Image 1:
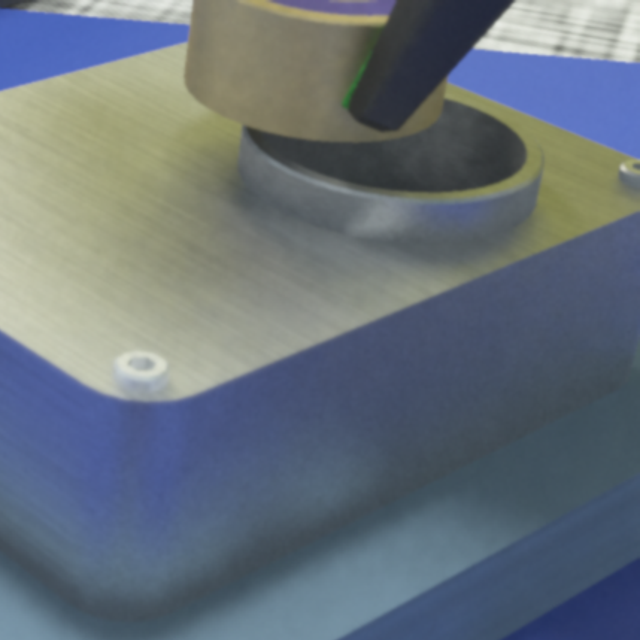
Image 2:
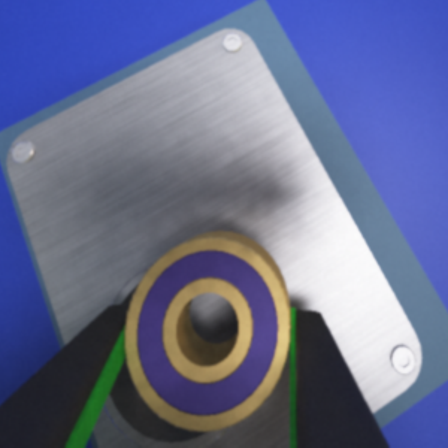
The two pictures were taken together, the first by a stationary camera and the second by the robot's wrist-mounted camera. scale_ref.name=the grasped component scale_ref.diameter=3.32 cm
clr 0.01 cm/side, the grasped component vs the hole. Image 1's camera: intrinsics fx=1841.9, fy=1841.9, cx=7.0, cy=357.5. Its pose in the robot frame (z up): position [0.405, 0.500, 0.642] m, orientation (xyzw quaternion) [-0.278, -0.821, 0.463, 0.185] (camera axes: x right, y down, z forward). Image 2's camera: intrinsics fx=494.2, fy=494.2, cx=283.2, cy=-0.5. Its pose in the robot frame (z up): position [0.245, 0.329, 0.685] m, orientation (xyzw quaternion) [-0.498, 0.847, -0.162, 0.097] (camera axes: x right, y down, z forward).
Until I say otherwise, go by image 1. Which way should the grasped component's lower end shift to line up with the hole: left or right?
Right
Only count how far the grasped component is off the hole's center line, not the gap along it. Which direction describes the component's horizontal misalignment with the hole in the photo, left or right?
Left
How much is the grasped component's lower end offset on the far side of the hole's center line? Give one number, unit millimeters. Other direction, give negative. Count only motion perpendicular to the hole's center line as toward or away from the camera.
5
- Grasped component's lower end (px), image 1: (312, 90)
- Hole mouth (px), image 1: (392, 136)
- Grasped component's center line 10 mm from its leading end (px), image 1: (323, 15)
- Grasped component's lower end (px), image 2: (217, 311)
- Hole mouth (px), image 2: (178, 349)
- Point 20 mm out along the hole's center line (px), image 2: (156, 380)
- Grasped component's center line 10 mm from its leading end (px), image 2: (211, 322)
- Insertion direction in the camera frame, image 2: [0.00, 0.37, 0.93]
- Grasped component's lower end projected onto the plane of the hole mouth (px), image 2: (219, 308)
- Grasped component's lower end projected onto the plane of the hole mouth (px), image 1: (309, 110)
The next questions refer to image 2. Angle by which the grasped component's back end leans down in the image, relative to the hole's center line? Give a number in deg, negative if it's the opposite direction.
1
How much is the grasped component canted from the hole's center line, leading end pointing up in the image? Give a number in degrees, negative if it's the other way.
1
